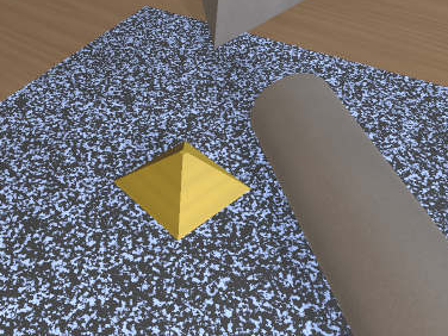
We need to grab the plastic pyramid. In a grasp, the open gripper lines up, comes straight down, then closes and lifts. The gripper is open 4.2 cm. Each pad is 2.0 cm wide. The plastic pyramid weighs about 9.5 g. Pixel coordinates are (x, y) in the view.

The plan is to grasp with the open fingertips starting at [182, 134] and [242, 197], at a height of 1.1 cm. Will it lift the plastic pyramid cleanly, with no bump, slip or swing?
No
